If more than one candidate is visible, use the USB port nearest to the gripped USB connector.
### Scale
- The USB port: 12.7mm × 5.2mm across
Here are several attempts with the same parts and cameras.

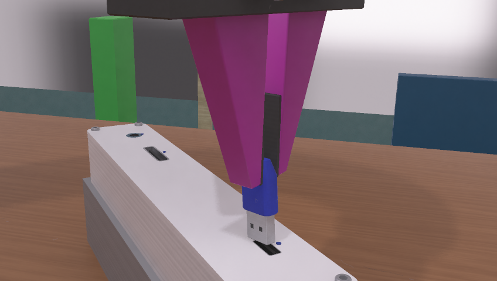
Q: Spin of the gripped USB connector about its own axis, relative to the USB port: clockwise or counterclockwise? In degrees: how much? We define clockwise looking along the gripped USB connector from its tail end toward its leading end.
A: Counterclockwise, 10 deg

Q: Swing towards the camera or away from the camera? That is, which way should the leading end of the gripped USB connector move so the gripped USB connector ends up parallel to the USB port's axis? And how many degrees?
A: Away, 6 deg

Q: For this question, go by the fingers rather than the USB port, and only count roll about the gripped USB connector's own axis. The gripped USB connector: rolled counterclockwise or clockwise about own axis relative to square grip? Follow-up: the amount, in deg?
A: Clockwise, 15 deg

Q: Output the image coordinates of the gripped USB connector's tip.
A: (261, 239)

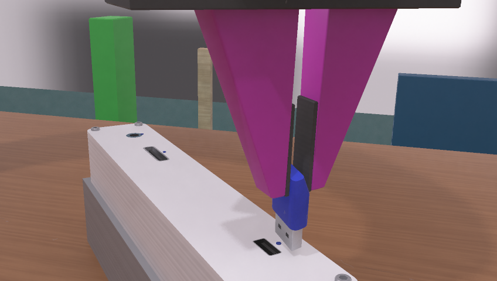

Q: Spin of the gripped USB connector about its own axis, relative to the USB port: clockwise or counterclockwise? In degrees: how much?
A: 0 deg

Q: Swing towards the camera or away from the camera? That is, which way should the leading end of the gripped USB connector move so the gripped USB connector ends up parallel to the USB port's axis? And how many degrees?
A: Towards, 18 deg

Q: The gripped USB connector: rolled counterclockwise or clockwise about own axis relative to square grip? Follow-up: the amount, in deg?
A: Counterclockwise, 1 deg

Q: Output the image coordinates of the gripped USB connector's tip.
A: (287, 239)

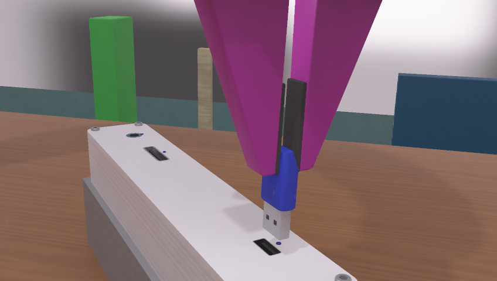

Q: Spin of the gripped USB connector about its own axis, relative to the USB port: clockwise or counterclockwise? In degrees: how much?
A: 0 deg

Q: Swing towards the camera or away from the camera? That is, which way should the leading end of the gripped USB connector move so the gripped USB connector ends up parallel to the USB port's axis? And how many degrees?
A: Away, 1 deg

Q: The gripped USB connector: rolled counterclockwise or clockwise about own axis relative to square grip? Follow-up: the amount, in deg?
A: 0 deg

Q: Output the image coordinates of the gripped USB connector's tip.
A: (275, 232)

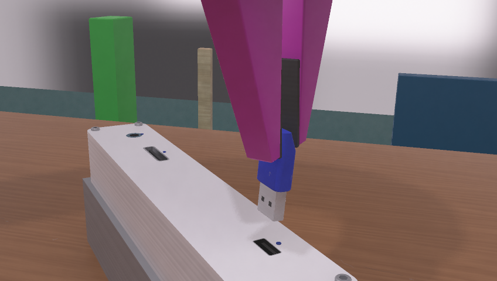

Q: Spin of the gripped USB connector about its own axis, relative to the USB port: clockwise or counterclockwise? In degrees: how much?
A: Clockwise, 1 deg

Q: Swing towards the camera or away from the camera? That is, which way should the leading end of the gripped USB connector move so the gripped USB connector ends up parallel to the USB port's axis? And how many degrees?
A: Away, 3 deg

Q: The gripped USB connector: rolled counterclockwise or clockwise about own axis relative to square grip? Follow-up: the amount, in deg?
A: Clockwise, 30 deg

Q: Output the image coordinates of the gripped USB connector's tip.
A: (269, 215)

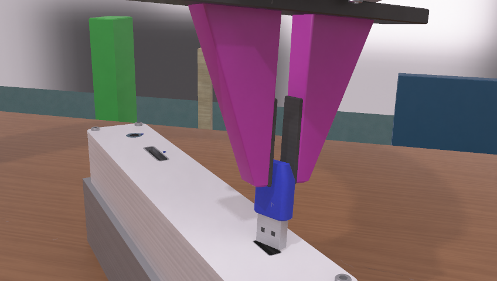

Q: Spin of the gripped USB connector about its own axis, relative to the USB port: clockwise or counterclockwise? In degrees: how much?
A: Counterclockwise, 17 deg

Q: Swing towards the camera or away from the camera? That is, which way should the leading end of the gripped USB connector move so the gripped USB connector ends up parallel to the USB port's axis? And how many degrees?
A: Away, 6 deg

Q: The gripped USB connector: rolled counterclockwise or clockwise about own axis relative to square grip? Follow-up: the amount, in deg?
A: Counterclockwise, 17 deg

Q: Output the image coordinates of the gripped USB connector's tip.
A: (270, 244)

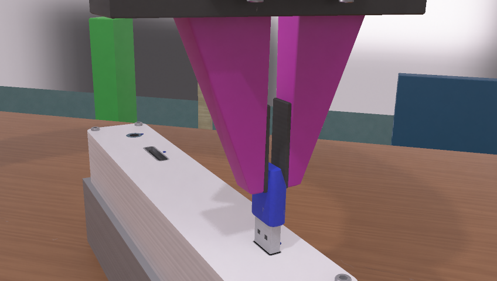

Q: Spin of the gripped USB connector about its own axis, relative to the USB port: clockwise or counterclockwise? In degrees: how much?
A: 0 deg

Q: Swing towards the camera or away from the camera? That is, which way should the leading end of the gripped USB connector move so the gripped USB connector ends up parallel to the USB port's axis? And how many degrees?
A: 0 deg

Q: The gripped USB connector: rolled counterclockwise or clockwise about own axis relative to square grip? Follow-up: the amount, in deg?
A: 0 deg

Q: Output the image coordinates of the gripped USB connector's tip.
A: (266, 246)

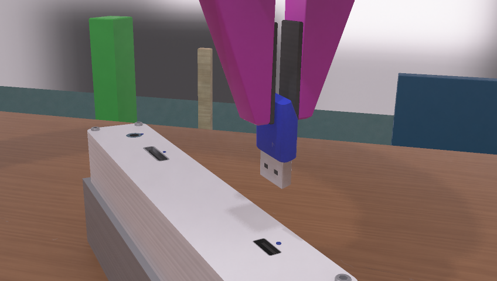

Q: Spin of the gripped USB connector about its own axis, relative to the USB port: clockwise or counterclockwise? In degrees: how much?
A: Counterclockwise, 10 deg

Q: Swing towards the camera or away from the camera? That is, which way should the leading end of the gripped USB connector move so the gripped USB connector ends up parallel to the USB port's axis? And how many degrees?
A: Towards, 14 deg

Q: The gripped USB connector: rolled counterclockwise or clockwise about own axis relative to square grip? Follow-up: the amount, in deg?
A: Counterclockwise, 9 deg

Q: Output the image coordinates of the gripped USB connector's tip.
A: (275, 179)
